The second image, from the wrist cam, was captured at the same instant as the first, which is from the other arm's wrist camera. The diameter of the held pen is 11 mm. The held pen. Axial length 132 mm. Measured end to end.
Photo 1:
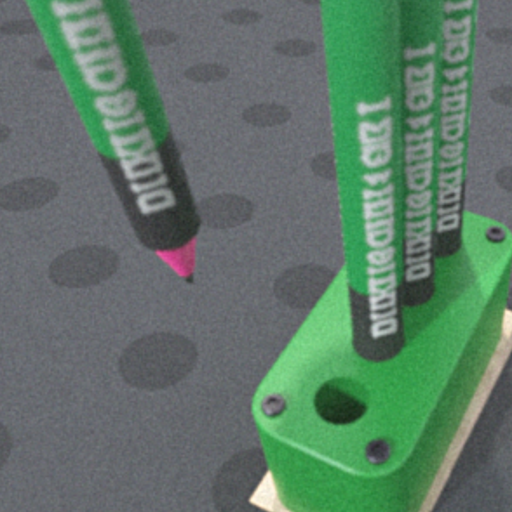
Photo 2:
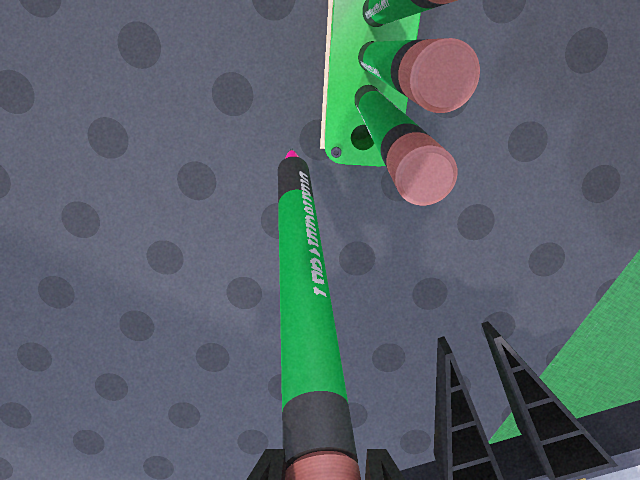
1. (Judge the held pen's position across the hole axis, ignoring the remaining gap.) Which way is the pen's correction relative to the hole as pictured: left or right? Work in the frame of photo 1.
Right
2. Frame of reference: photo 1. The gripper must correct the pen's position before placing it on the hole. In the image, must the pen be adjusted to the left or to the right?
To the right
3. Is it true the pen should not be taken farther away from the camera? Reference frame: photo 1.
Yes
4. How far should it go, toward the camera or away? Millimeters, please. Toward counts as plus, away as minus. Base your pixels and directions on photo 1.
+19 mm
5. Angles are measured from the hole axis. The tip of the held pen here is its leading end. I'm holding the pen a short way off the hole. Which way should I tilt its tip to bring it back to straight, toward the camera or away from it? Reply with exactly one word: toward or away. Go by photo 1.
toward
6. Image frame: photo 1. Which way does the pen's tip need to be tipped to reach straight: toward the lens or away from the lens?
Toward the lens, by 10.7°.
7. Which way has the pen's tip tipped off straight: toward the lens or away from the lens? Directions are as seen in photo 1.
Away from the lens, by 10.7°.
